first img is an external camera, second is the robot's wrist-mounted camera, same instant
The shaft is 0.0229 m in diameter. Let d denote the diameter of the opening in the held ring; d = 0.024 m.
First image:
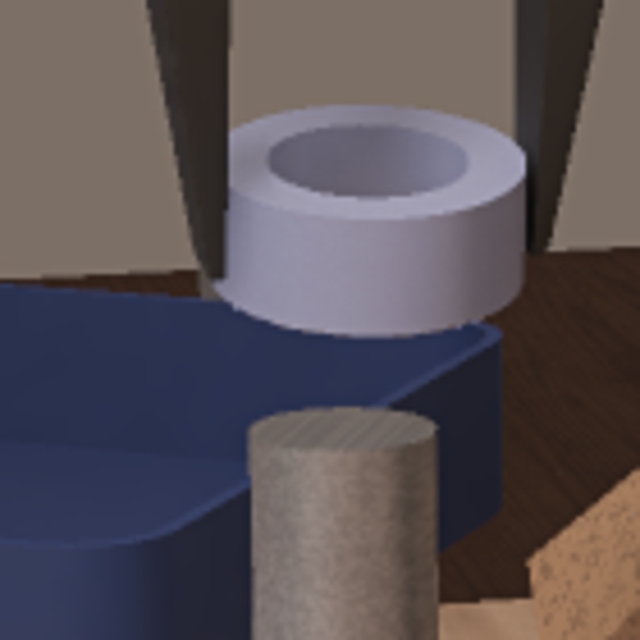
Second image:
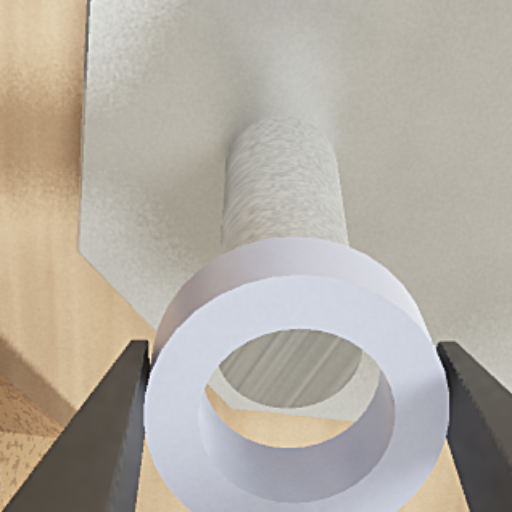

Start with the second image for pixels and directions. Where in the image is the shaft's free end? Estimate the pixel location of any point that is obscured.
(289, 350)

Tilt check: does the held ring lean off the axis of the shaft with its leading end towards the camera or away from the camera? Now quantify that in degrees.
Away, 10°

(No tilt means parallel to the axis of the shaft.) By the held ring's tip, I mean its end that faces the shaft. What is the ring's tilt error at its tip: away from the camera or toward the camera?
The tip is off by 10° away from the camera.

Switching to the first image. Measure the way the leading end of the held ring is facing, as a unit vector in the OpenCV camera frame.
[-0.02, 0.84, 0.53]

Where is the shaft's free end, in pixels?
(342, 429)

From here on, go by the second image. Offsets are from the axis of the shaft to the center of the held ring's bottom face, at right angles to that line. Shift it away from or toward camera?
Away

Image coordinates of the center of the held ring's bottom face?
(291, 369)

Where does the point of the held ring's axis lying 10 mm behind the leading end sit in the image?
(295, 403)

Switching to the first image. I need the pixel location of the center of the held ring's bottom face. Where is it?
(367, 277)

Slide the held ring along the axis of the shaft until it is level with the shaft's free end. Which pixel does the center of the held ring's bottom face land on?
(369, 448)

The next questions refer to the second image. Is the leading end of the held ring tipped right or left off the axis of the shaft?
Left

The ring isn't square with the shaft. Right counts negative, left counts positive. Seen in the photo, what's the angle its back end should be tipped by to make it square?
2°

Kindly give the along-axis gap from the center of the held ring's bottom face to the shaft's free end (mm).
21 mm

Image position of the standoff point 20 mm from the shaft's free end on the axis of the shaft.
(292, 429)

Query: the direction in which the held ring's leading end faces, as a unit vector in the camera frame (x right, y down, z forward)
[-0.02, -0.45, 0.89]

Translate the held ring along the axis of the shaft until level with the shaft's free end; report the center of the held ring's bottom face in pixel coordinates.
(287, 290)

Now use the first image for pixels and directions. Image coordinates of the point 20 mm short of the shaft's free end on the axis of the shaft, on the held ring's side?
(339, 266)

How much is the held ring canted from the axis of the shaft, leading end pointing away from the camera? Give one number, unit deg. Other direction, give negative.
10

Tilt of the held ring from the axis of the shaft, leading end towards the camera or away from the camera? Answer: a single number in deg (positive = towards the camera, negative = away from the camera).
-10
